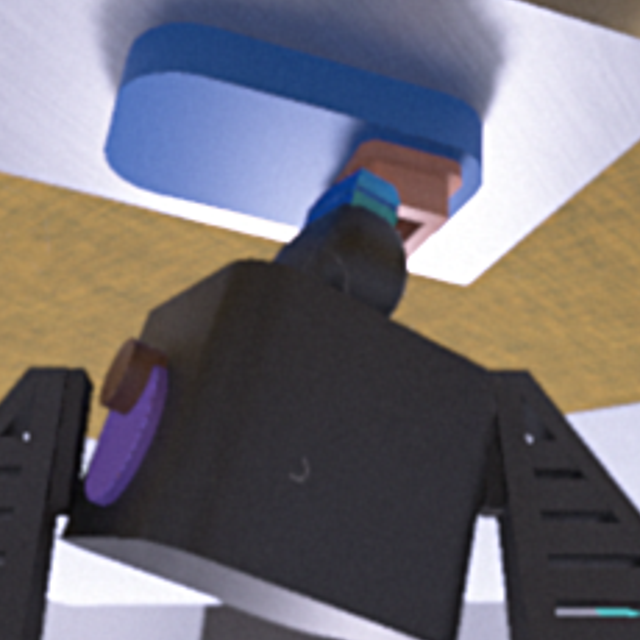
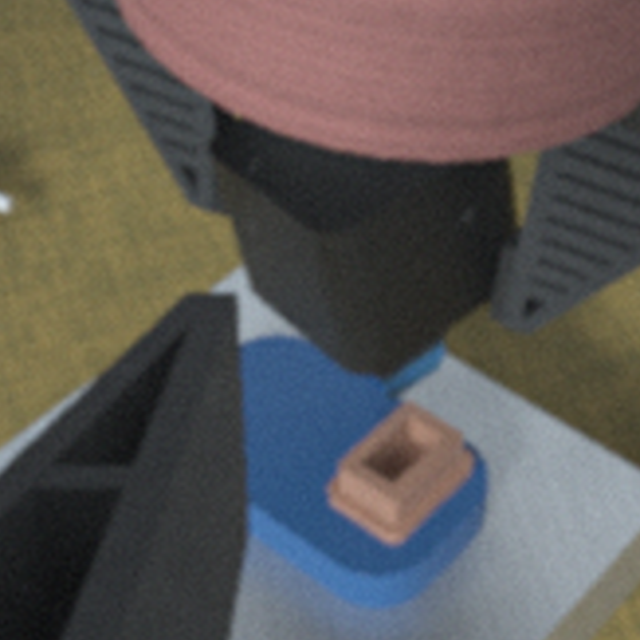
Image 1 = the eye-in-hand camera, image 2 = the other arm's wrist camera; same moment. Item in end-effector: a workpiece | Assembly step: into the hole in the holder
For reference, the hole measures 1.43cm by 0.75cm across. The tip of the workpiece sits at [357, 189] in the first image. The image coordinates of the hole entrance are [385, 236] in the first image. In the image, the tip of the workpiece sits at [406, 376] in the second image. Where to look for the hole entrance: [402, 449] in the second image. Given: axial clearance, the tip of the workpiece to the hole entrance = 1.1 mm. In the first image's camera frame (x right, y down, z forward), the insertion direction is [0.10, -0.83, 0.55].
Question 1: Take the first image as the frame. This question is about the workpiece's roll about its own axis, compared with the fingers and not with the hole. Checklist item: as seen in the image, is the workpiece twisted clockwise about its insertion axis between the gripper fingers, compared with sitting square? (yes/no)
Yes
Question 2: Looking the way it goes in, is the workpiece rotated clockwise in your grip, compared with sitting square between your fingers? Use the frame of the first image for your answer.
Yes
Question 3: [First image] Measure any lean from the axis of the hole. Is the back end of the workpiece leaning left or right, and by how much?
Left, 10.1°
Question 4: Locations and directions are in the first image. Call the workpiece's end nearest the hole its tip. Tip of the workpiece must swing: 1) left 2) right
1
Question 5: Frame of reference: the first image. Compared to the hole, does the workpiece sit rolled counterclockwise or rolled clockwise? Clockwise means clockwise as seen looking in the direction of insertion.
Clockwise
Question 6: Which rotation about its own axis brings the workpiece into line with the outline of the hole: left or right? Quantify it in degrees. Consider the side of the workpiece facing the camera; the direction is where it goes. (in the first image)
12.5 degrees left
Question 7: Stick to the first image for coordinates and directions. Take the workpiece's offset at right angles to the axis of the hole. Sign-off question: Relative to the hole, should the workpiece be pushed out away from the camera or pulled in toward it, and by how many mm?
Out away from the camera, 16 mm
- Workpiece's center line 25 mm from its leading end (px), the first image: [312, 347]
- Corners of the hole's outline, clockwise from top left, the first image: [380, 211], [425, 222], [389, 260], [348, 250]
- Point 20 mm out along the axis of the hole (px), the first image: [379, 354]
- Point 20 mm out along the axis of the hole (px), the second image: [404, 373]
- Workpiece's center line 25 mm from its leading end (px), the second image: [385, 275]
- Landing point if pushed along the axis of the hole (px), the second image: [406, 380]
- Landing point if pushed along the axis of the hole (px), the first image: [357, 182]
